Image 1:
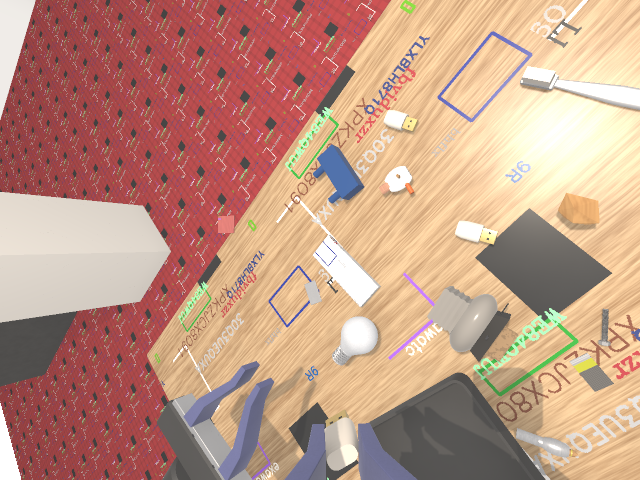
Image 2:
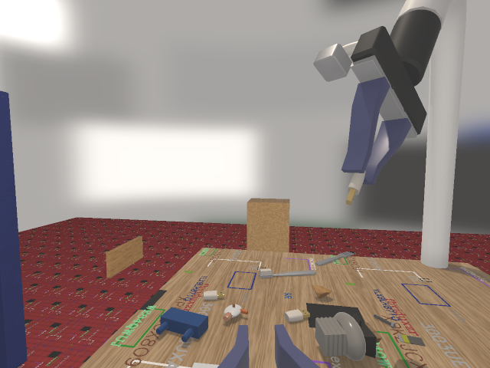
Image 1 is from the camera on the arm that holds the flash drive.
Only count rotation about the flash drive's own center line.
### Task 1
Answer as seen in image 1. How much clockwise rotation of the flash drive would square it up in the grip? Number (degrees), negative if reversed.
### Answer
+29.3
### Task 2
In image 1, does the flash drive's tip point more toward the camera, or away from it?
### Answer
Away
